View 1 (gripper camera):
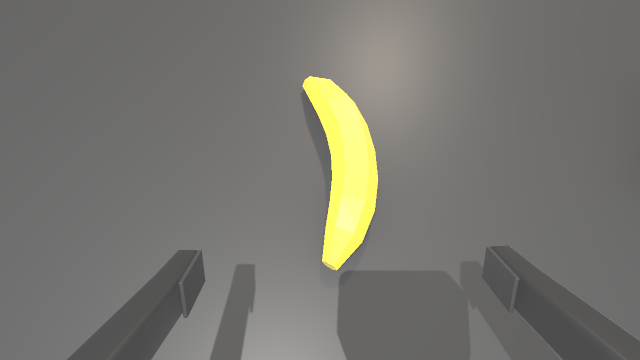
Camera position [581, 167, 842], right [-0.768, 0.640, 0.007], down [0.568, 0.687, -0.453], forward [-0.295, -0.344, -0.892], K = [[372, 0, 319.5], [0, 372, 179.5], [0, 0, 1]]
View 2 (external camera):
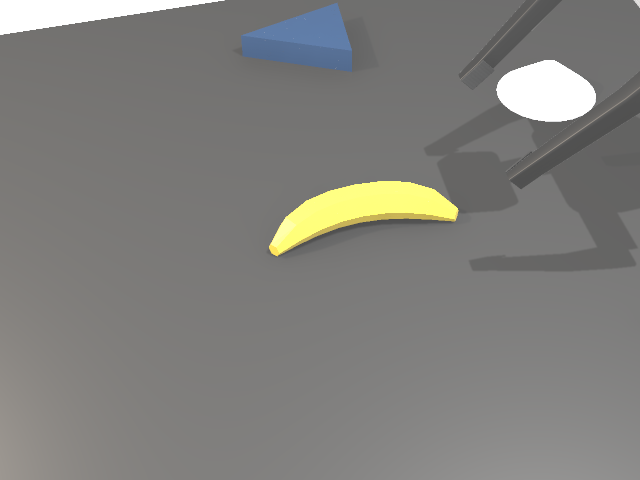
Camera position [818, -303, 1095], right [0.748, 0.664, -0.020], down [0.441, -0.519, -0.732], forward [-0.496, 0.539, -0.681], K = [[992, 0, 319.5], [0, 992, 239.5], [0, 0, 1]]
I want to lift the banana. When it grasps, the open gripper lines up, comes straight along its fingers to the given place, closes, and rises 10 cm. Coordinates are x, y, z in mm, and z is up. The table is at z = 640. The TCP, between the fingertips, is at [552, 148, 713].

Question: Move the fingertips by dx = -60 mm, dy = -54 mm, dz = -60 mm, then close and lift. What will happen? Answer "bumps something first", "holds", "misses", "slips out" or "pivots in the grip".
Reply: holds

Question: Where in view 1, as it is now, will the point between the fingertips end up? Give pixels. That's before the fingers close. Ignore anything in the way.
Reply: [353, 154]

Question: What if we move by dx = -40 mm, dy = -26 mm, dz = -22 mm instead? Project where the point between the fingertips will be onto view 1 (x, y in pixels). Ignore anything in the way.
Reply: [369, 178]

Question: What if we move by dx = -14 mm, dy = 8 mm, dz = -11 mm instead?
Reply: [384, 261]

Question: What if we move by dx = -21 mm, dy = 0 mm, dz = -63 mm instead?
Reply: [366, 268]

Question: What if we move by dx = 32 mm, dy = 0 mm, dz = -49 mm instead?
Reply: [283, 337]

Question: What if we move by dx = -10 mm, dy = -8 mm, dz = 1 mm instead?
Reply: [350, 230]
